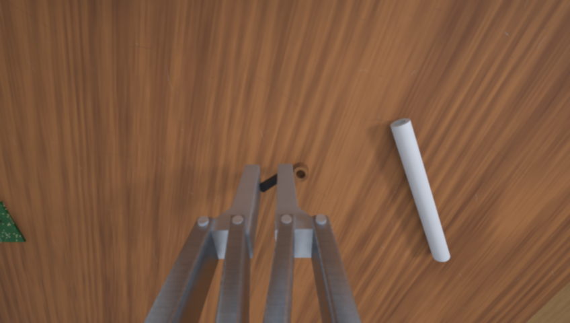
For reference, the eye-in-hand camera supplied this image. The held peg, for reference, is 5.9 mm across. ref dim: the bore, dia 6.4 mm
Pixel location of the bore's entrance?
[300, 174]

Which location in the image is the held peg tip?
[290, 170]

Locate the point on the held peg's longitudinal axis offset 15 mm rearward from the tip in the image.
[277, 178]

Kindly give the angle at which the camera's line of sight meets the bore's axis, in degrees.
26

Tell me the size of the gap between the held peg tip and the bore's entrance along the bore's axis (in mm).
2

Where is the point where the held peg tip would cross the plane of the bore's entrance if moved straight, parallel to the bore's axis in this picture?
[290, 169]

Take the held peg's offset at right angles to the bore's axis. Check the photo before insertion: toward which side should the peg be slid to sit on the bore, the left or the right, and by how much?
The right, 7 mm

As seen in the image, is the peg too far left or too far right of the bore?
Too far left

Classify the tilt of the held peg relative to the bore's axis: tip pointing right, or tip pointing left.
right

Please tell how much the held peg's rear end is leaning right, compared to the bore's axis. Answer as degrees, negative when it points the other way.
-31

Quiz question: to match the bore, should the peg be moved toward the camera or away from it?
Away from it
